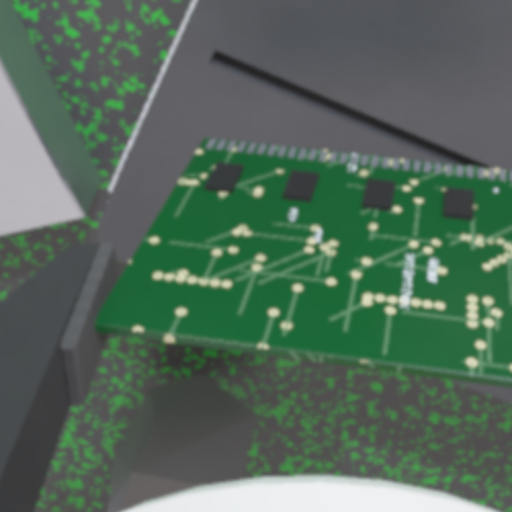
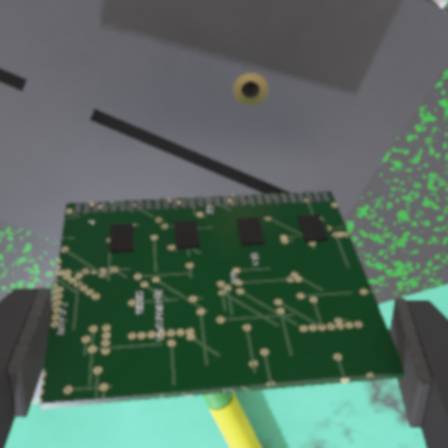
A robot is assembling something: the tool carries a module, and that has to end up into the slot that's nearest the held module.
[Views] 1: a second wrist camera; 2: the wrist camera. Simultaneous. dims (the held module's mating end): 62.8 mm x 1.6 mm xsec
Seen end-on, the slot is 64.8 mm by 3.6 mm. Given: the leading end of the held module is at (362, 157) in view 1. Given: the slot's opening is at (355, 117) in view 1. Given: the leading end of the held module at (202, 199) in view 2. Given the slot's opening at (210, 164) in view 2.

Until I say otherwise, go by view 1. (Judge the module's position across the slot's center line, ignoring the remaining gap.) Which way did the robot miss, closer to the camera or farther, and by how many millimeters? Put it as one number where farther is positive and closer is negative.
-0.8 mm
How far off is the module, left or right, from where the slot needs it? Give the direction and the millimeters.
1.5 mm right
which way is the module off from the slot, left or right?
right
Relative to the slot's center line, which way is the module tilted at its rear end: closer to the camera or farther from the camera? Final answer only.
closer
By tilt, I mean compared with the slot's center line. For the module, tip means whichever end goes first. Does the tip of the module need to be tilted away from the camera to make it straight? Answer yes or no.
no
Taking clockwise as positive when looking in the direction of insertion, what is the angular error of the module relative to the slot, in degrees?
-24°
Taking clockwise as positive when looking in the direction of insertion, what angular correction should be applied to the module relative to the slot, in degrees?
24°
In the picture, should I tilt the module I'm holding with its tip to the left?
Yes
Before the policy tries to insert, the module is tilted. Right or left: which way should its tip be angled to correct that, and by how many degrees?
Left, 7 degrees
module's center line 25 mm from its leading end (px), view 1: (344, 233)
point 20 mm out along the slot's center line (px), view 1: (354, 175)
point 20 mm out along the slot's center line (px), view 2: (207, 206)
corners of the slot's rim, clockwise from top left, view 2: (94, 108), (323, 206), (316, 216), (89, 120)
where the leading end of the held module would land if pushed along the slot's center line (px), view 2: (204, 167)
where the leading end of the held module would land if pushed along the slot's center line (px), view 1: (362, 114)
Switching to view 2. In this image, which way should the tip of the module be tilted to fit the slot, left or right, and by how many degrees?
Right, 7 degrees
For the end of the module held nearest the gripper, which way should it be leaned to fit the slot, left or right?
left
